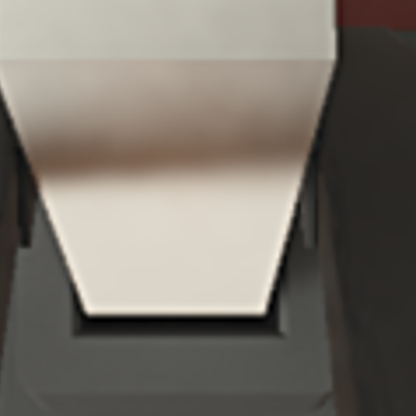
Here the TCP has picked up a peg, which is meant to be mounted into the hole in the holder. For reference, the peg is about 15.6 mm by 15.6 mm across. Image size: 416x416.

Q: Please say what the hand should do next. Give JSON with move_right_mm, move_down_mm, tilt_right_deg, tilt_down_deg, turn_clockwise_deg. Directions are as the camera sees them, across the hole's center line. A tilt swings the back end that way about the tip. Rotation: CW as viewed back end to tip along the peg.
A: {"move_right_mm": 0.4, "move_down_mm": 0.2, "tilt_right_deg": 0, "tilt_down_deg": 0, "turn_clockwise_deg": 0}
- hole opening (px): (180, 230)
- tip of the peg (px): (175, 226)
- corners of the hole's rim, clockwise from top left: (82, 133), (277, 133), (279, 329), (80, 329)
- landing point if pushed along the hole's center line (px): (175, 228)
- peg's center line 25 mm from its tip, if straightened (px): (173, 177)
